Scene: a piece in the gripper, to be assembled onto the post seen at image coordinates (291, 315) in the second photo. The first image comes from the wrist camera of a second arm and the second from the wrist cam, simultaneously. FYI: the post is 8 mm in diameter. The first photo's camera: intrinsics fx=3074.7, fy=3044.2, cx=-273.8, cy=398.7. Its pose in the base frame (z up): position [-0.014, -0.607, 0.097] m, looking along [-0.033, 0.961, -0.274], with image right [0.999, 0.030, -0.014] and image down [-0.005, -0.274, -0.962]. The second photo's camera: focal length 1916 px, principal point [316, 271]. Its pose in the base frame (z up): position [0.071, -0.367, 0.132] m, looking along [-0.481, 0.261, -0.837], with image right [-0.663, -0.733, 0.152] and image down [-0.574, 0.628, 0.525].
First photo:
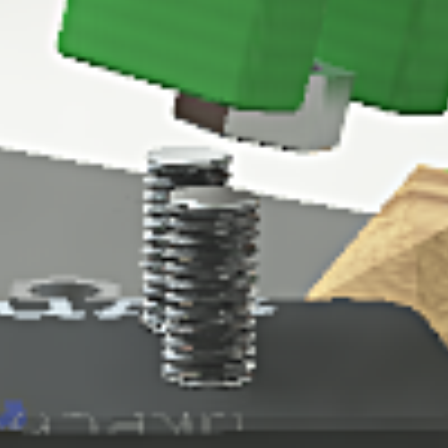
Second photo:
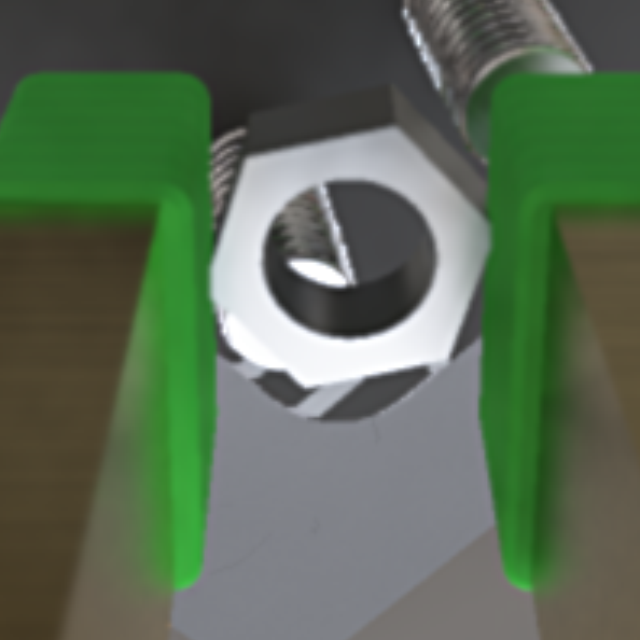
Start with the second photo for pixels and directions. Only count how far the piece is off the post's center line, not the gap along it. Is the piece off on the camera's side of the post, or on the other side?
the camera's side
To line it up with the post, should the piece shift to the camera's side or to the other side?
the other side
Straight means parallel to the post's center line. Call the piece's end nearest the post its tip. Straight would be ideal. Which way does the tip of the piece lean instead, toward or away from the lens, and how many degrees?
Away from the lens, 10°
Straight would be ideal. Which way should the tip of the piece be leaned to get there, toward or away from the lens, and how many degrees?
Toward the lens, 10°
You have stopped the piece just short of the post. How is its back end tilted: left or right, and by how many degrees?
Left, 7°
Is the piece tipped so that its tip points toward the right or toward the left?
Its tip points toward the right.
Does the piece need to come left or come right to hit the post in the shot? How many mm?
Left, 5 mm
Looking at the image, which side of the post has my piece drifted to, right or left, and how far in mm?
Right, 5 mm
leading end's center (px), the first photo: [254, 133]
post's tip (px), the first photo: [188, 153]
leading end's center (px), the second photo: [347, 208]
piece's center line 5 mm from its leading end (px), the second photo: [348, 246]
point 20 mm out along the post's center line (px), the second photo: [351, 544]
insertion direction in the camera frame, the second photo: [-0.15, -0.53, 0.84]
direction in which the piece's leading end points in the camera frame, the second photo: [0.00, -0.41, 0.91]
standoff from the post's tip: 3 mm
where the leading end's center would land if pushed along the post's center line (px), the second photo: [337, 179]
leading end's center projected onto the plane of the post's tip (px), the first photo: [253, 170]
